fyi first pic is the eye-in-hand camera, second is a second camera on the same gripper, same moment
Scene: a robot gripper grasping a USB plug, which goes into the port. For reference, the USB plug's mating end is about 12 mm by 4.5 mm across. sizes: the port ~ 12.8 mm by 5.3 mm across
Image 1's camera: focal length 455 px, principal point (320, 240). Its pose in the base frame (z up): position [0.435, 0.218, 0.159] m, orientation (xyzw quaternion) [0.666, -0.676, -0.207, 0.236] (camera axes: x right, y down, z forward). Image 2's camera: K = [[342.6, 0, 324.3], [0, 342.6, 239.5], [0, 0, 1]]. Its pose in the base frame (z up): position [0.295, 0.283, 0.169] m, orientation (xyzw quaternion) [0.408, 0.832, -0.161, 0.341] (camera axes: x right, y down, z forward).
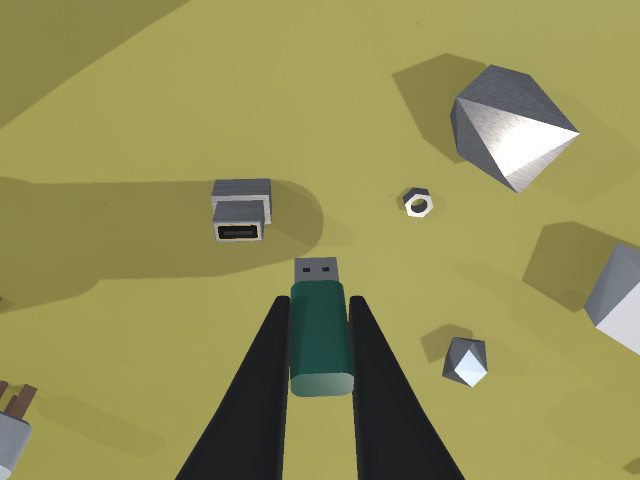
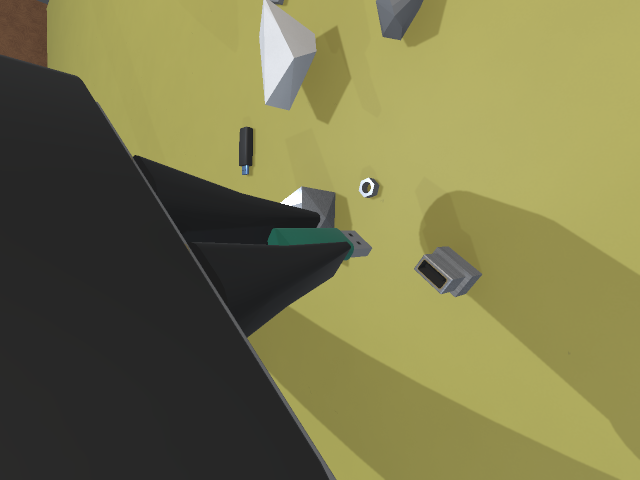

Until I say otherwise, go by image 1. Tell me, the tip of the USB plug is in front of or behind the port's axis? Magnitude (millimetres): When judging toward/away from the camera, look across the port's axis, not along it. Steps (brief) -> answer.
Image 1: tip at (315, 263), port at (237, 232)
Image 2: tip at (360, 243), port at (431, 274)
Let g be the gap along the axis, d the offset away from image 1's camera, and s the offset to the right in image 1
s ≈ 24.2 mm
In image 1 it looks 5.1 mm out along the axis: 0.59 g + 0.8 d - 0.11 s = 5.1
In image 2 it looks 25.0 mm out along the axis: 0.46 g - 0.74 d + 0.48 s = 25.0
Solving: g = 20.4 mm, d = -5.4 mm
=> 5.4 mm in front
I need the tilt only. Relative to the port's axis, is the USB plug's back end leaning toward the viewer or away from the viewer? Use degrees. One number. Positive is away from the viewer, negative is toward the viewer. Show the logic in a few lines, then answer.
Tip at (315, 263)
30 mm back along its center line: (320, 342)
If it were straight, that would be at (320, 343)
The difference has a component of 1.6 px toward the viewer
At about 2.86 px/mm, that's 1.6 / 2.86 = 0.6 mm
Its back end leans asin(0.6 / 30) = 1° that way, so its tip points away from the viewer
=> -1
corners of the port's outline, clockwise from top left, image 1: (217, 226), (256, 225), (258, 238), (219, 239)
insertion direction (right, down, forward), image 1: [-0.04, -0.60, 0.80]
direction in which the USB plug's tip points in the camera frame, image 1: [-0.04, -0.58, 0.81]
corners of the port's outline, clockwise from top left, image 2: (424, 259), (447, 279), (439, 289), (417, 268)
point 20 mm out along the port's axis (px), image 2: (406, 278)
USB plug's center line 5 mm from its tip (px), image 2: (353, 243)
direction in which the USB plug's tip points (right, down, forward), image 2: [0.71, -0.02, 0.71]
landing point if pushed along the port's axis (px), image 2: (388, 242)
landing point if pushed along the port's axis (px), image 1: (313, 223)
